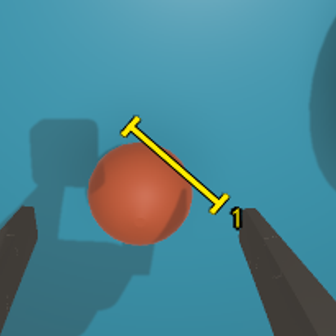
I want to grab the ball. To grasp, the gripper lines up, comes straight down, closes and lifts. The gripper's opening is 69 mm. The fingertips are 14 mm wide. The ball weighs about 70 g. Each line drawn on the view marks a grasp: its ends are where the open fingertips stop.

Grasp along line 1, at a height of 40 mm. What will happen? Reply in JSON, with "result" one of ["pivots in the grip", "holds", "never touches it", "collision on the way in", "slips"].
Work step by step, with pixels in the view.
Open fingertips: (130, 126) and (219, 203)
Way in: clear.
The fingers overlap it by 11 mm from their tips.
They meet a corner or a slope.
That's too steep for friction to hold.
Answer: {"result": "slips"}
